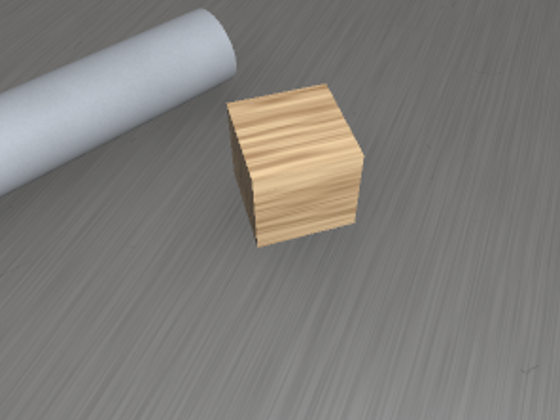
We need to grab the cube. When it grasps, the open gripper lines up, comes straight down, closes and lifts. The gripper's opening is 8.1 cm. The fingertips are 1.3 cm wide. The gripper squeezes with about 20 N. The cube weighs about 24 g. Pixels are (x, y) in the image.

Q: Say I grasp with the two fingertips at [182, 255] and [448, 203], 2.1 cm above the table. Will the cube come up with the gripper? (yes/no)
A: no
